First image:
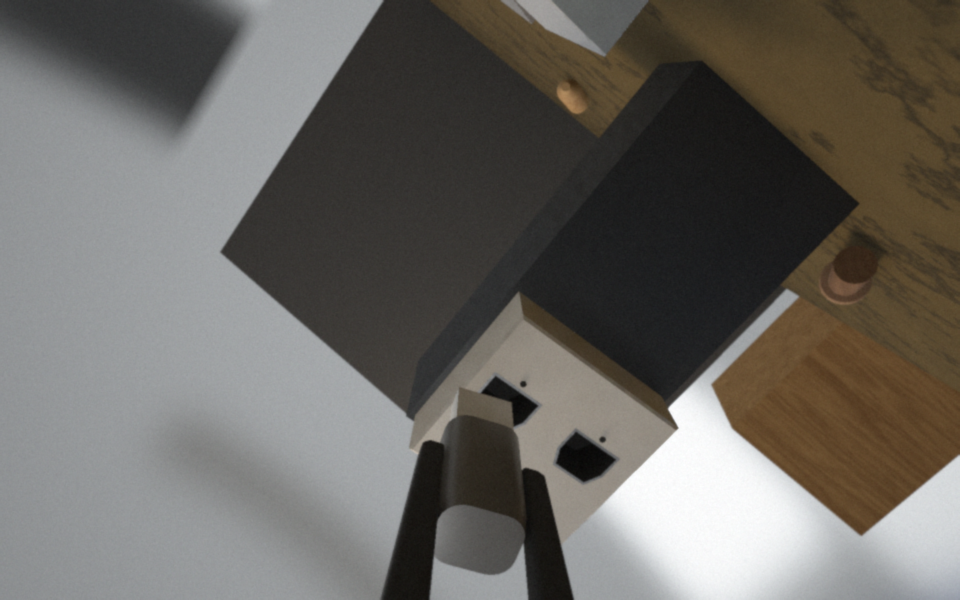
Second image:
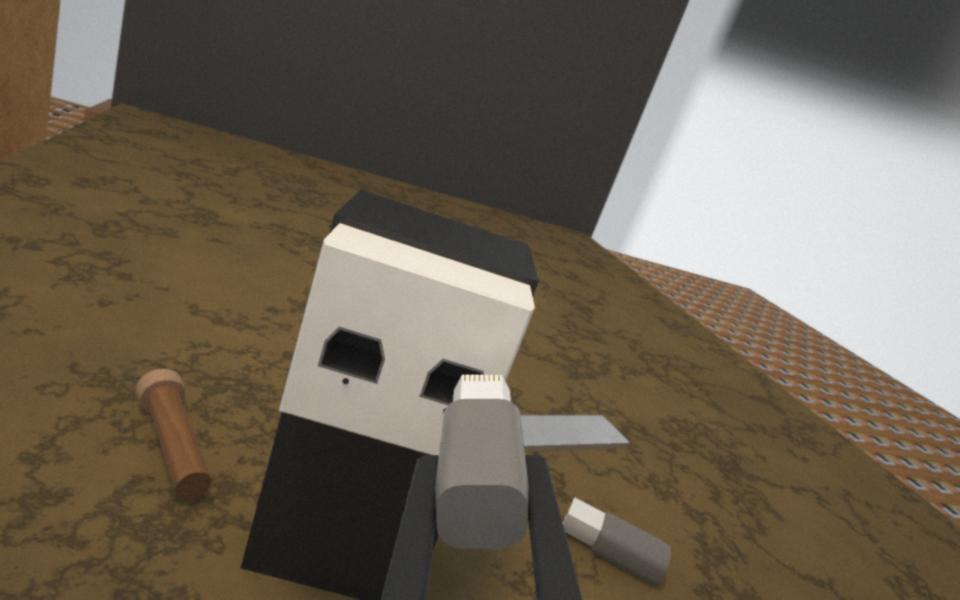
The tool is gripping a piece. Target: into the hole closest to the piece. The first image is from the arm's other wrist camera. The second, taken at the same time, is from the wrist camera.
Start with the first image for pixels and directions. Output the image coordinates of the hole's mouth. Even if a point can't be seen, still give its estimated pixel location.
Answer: [504, 405]
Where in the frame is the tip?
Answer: [478, 411]
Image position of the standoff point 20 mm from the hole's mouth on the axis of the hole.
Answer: [506, 443]
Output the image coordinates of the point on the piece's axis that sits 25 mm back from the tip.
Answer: [478, 463]
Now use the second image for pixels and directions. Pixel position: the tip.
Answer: [481, 393]
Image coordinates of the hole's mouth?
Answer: [455, 385]
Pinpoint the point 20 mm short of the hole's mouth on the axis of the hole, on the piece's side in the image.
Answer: [452, 421]
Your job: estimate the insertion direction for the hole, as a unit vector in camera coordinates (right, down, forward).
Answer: [0.00, -0.33, 0.94]
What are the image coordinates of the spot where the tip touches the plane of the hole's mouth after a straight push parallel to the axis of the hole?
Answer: [481, 382]
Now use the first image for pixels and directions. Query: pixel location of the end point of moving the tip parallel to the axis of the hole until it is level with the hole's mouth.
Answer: [478, 400]
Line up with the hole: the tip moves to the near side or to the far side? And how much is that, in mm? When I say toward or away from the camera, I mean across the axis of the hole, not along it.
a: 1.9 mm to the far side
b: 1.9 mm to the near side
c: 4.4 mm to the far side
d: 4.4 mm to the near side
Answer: a
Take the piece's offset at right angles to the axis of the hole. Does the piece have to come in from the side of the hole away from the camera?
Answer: No
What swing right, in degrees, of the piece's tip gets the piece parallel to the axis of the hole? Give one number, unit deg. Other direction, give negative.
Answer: 0
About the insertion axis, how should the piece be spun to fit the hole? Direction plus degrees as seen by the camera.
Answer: CW 19°
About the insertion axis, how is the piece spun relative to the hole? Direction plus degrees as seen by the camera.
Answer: CCW 19°
